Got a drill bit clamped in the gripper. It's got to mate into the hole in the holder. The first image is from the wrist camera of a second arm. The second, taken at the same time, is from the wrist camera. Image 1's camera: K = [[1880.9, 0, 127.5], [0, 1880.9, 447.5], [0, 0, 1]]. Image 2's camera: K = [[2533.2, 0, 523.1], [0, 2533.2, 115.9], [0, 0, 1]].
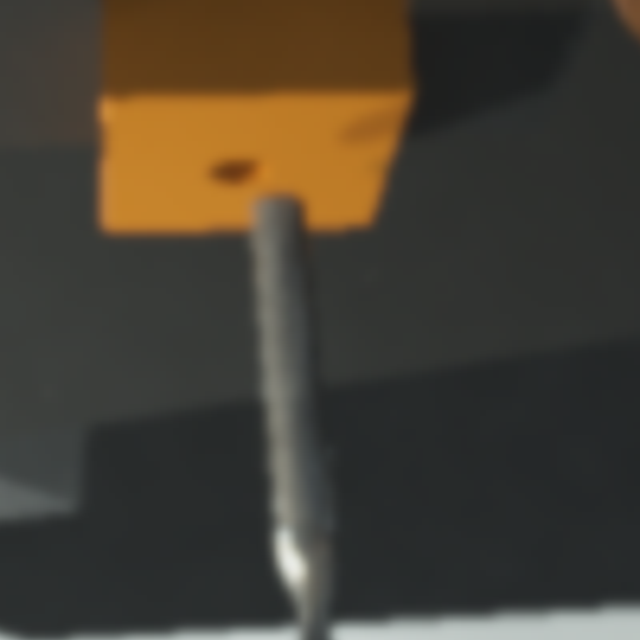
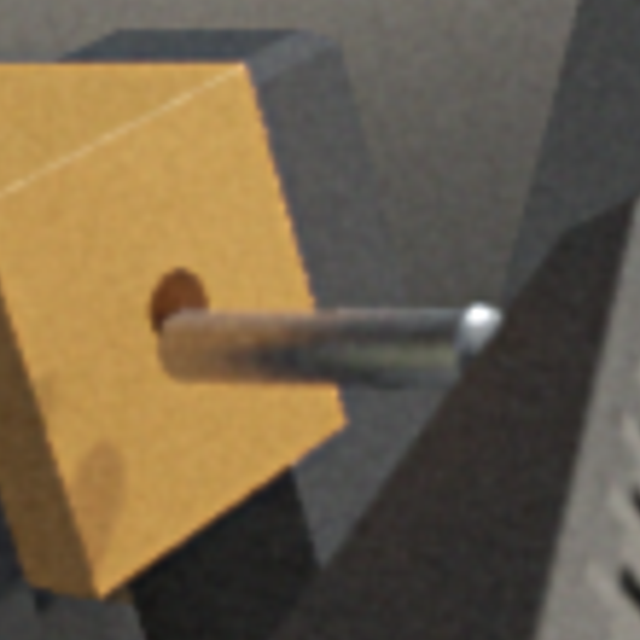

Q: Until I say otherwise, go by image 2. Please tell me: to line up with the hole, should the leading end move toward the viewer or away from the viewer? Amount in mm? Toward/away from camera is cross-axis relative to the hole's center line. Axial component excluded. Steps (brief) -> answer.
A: Image 2: leading end at x=181, y=348, hole at x=179, y=308
Image 1: leading end at x=277, y=199, hole at x=238, y=172
Let g be the gap along the axis, d the offset away from image 2's camera, and s the offset downward in image 2
s ≈ 2.2 mm
In image 2 it looks 0.4 mm out along the axis: 0.67 g + 0.74 d - 0.01 s = 0.4
In image 1 it looks 2.1 mm out along the axis: 0.92 g - 0.23 d - 0.33 s = 2.1
Solving: g = 2.6 mm, d = -1.8 mm
Final answer: away, 1.8 mm
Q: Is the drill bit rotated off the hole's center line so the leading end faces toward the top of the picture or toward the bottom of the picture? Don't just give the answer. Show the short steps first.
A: Leading end at x=181, y=348
20 mm back along its center line: x=425, y=348
If it were straight, that would be at x=448, y=377
The difference has a component of 25.8 px toward the top of the picture
At about 19.92 px/mm, that's 25.8 / 19.92 = 1.3 mm
Its rear end leans asin(1.3 / 20) = 4° that way, so its leading end points toward the bottom of the picture
Final answer: down
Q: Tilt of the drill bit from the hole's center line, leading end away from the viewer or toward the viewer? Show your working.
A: If it were straight, the drill bit would be seen about 43° from end-on
It's seen about 37° from end-on
Its rear end leans 43 - 37 = 6° toward the viewer, so its leading end points away from the viewer
Final answer: away
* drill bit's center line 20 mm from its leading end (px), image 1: x=301, y=466
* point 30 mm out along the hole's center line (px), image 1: x=255, y=566
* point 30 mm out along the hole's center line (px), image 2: x=589, y=346
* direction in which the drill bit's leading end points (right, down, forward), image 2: [-0.71, 0.06, 0.70]
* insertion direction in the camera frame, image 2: [-0.76, -0.01, 0.65]
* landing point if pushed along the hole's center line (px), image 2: x=149, y=344
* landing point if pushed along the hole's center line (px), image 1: x=276, y=166
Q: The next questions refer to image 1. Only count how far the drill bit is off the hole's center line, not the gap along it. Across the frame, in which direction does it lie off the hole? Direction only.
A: right
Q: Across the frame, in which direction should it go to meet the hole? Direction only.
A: left
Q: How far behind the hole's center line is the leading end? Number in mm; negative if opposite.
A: -0.7
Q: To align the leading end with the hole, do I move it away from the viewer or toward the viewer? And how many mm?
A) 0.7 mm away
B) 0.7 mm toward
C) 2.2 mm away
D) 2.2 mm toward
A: A
